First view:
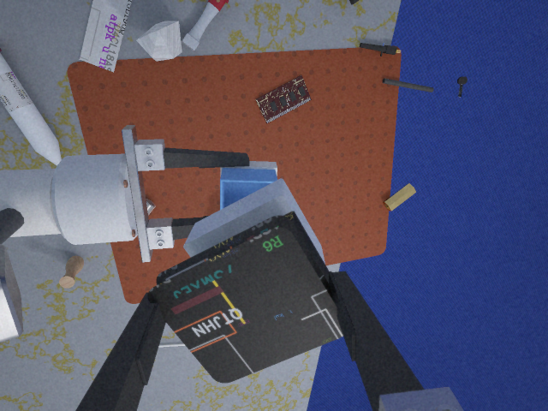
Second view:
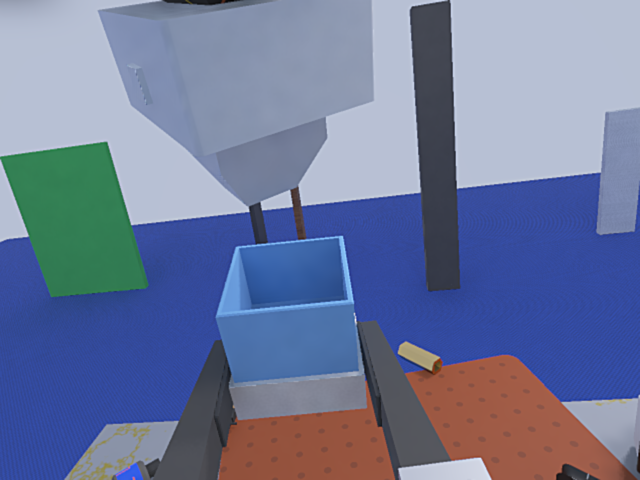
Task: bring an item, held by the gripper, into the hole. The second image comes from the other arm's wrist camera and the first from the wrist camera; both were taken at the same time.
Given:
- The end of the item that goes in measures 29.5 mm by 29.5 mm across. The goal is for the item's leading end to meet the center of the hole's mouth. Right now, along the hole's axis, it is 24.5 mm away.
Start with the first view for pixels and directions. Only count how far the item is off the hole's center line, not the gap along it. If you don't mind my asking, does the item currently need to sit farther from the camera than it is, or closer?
farther

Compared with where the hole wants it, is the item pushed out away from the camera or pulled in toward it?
Pulled in

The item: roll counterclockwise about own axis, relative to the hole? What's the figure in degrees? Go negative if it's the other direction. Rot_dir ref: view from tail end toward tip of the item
32

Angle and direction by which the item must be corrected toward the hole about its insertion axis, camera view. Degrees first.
32° clockwise

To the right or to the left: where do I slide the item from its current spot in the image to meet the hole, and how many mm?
To the left, 7 mm

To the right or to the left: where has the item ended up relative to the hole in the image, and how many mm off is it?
To the right, 7 mm

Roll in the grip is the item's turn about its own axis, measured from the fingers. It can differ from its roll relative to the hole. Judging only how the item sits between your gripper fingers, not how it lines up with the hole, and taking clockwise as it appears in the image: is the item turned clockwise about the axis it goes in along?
No

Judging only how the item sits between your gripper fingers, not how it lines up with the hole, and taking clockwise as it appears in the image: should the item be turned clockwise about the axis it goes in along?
Yes
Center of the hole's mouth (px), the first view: [248, 207]
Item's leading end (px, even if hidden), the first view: [260, 216]
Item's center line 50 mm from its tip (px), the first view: [255, 262]
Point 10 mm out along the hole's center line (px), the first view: [248, 213]
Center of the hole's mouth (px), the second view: [286, 270]
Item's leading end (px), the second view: [259, 187]
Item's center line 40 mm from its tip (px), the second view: [228, 32]
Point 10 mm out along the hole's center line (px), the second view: [282, 241]
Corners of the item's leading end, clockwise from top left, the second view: [223, 187], [270, 170], [296, 187], [247, 206]
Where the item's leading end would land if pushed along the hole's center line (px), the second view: [273, 259]
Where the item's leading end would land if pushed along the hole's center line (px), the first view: [259, 200]

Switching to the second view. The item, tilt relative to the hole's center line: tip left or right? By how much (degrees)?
Right, 1°
